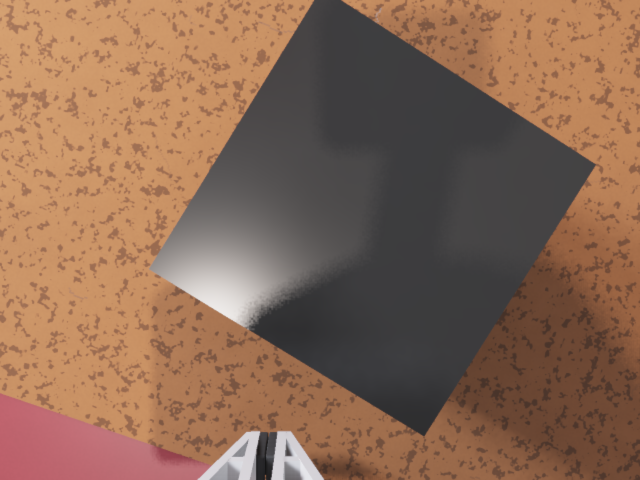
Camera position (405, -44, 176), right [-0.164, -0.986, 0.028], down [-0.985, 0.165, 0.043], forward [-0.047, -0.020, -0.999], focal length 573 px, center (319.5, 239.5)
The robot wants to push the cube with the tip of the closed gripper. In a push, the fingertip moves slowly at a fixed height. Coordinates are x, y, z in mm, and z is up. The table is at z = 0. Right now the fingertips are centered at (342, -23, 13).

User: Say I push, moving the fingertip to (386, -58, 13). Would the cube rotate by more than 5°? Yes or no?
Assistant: Yes

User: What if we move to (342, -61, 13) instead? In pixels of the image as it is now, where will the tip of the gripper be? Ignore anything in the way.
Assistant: (397, 420)

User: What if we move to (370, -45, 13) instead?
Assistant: (326, 335)
